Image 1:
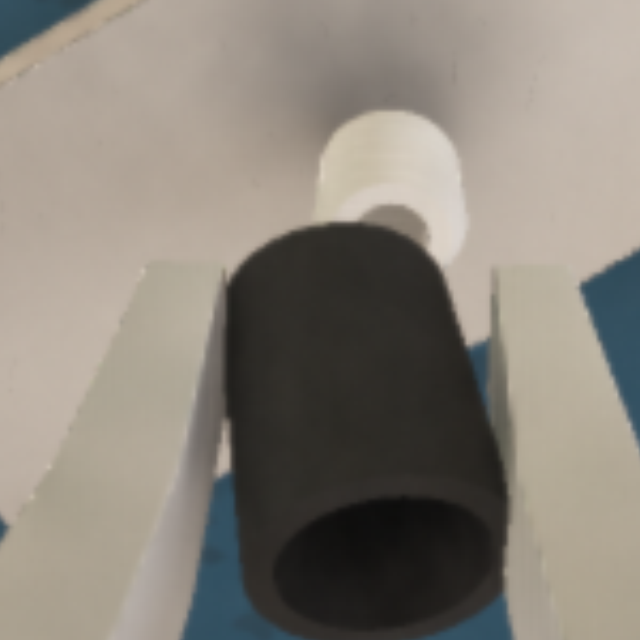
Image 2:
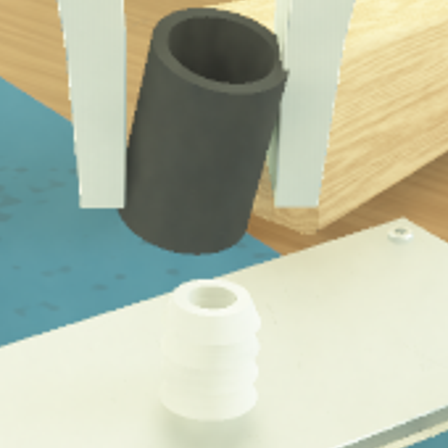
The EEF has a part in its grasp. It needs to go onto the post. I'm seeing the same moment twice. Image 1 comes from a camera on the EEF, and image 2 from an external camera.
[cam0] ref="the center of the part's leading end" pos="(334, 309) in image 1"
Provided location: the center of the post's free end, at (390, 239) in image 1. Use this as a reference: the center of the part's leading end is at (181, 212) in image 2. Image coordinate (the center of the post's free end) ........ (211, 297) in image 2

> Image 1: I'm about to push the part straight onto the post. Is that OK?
Not yet. Tilt the part's tail end 9° to the left and 13° toward the viewer, pivoting on its leading end. Shift the part 0.0045 m to the right. Then push it straight on.
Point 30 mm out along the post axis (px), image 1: (393, 412)
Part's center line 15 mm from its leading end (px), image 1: (359, 439)
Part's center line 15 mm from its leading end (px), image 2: (203, 125)
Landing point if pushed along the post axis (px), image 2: (179, 298)
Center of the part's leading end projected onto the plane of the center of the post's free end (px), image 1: (338, 242)
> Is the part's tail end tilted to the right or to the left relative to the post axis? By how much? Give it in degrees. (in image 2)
10° right
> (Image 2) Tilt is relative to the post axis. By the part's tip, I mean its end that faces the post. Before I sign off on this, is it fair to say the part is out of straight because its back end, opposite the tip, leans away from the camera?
No
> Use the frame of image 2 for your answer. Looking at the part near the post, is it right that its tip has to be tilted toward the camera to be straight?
Yes
